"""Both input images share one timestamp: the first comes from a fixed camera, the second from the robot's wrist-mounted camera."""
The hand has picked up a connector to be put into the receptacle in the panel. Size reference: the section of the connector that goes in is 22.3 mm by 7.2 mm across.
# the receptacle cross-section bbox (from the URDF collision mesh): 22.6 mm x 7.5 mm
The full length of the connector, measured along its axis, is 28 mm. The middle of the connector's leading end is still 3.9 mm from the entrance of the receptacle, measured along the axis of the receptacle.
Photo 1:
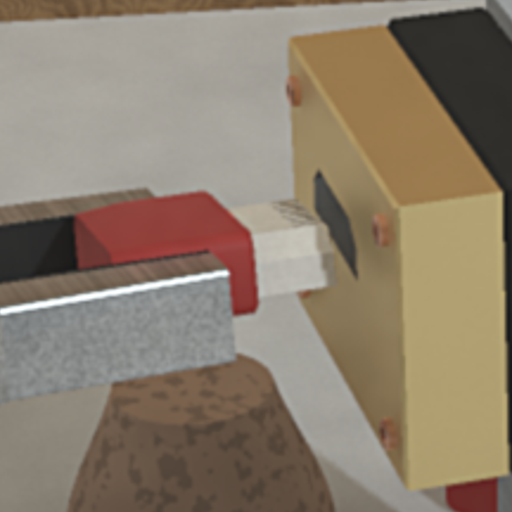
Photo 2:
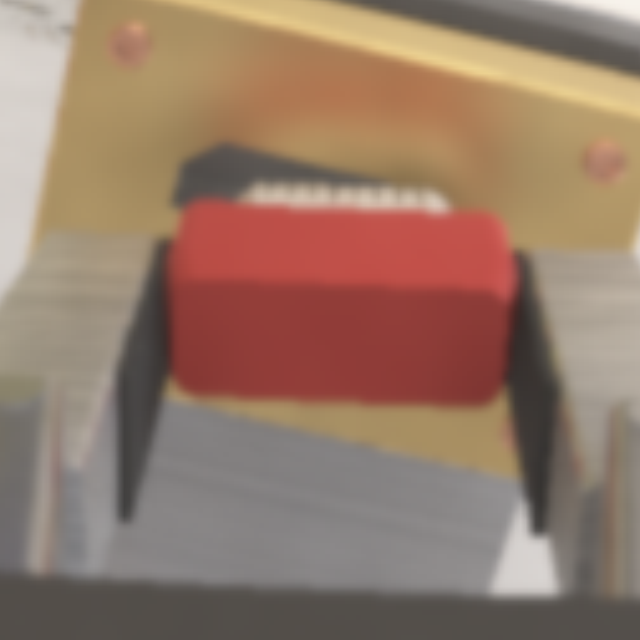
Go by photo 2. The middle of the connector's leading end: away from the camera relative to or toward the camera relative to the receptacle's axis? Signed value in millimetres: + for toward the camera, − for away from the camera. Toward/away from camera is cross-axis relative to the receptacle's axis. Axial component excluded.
-0.6

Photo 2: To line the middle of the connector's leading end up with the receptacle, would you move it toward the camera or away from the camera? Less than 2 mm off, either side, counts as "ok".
ok

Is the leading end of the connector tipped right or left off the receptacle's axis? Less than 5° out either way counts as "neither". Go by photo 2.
neither

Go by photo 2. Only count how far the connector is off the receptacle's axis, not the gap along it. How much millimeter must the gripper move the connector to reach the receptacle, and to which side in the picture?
4.5 mm to the left

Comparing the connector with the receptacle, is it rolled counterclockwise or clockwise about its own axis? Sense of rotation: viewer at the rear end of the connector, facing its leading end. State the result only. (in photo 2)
counterclockwise

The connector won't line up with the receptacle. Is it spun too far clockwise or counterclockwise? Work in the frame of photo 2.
It's spun 12° too far counterclockwise.
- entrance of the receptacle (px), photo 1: (334, 219)
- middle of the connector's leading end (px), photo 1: (314, 238)
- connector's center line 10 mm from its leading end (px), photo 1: (237, 249)
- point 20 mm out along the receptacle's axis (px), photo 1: (182, 241)
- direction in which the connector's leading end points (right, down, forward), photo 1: [0.94, -0.13, 0.32]
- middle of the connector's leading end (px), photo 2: (343, 224)
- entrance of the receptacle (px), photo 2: (296, 199)
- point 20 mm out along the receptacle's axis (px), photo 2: (284, 274)
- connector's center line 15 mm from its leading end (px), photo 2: (341, 282)
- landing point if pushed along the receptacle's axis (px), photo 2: (344, 210)
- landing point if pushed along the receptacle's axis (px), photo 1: (343, 233)
